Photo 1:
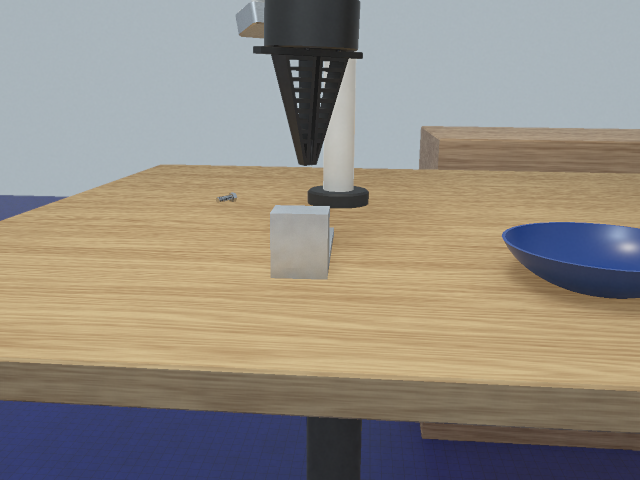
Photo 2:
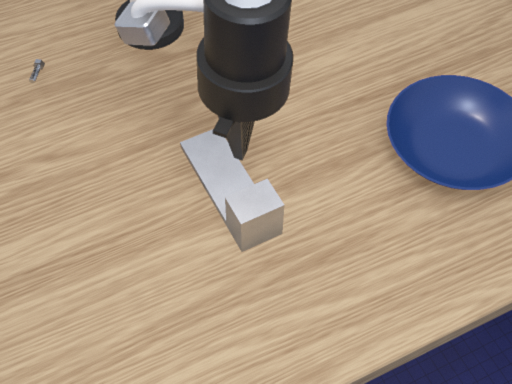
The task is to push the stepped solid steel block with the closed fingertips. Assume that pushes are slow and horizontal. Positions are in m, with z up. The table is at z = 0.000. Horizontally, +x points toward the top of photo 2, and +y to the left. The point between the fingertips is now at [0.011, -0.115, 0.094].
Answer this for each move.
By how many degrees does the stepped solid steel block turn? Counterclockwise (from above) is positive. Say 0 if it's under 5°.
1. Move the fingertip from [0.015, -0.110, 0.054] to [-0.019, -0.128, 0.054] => 0
